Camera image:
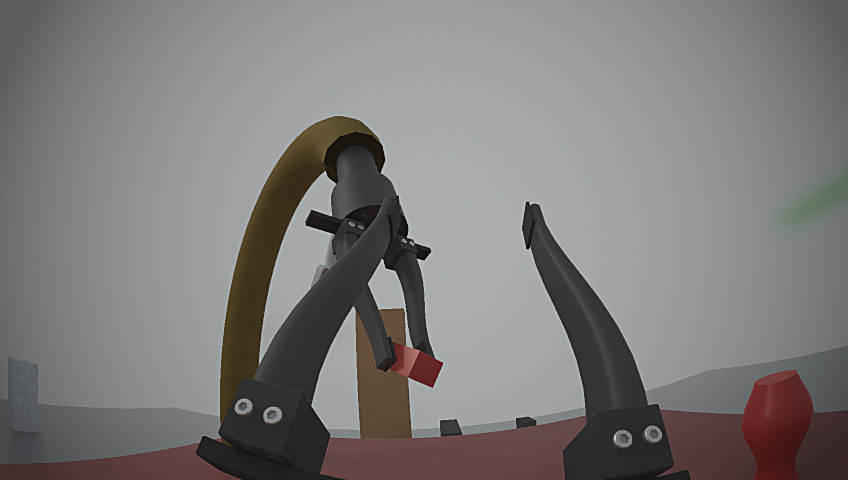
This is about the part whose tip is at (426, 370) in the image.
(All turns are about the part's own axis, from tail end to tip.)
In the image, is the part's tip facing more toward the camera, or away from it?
toward
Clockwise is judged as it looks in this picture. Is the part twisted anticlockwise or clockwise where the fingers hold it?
clockwise
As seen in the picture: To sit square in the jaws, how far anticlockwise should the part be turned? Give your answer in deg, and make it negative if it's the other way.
18
